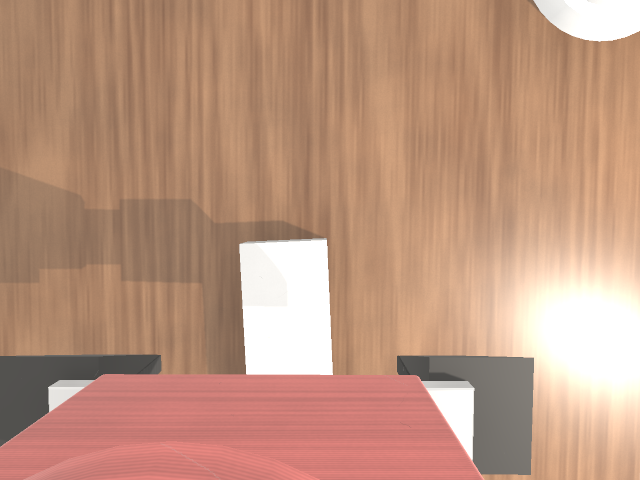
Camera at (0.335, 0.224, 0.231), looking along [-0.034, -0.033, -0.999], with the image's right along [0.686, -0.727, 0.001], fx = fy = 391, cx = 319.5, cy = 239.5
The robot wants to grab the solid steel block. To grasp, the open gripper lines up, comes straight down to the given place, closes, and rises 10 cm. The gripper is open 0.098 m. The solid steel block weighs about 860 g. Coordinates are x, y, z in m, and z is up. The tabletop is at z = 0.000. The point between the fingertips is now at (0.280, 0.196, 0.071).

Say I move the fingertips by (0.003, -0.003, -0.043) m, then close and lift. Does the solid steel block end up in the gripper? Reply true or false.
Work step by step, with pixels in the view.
Open fingertips: (203, 332) and (389, 333)
Their height above the table: 0.027 m
Way in: clear.
Between the pads: nothing. They close 0.003 m short of it.
Answer: false
